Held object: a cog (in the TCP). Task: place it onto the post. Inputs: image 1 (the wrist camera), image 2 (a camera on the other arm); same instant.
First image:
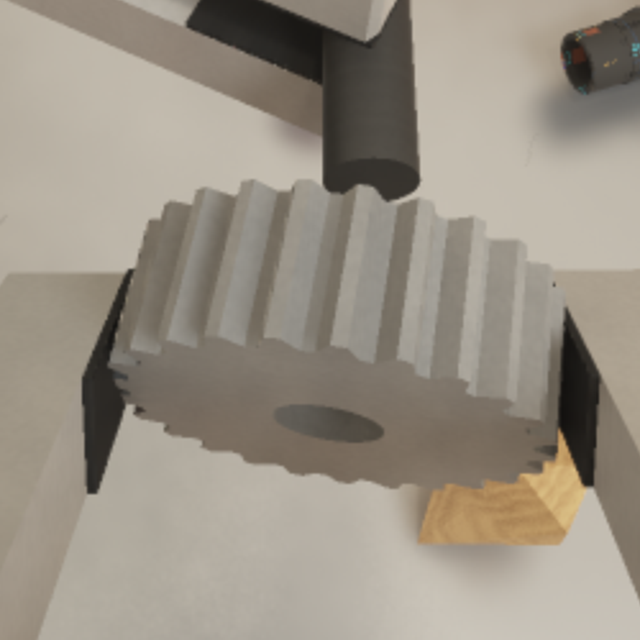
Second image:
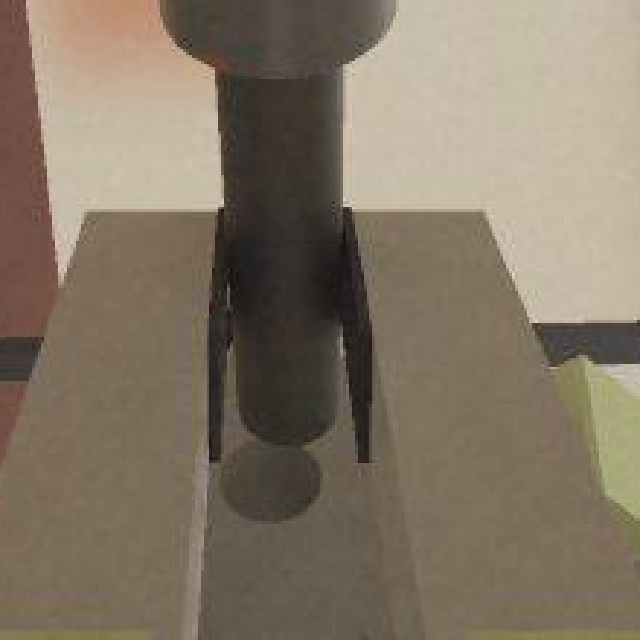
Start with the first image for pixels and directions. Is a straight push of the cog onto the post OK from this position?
Not yet. Swing the cog's back end 9.9 deg right, pivoting on its leading end. Move the cog 2.3 mm right and 1.8 mm to the near side. Then push it straight on.
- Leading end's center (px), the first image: (351, 282)
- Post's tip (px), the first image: (371, 181)
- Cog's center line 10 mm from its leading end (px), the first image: (335, 379)
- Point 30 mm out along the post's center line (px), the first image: (380, 479)
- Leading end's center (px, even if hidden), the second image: (270, 478)
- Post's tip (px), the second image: (288, 400)
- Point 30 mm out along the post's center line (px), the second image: (292, 558)
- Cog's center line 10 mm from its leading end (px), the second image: (271, 545)
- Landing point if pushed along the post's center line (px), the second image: (267, 419)
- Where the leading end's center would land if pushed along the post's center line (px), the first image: (350, 190)

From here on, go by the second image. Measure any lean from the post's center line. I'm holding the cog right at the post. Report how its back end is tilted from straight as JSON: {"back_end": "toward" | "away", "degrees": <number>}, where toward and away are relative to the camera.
{"back_end": "toward", "degrees": 9.9}

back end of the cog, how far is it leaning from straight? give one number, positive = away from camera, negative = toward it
-9.9°
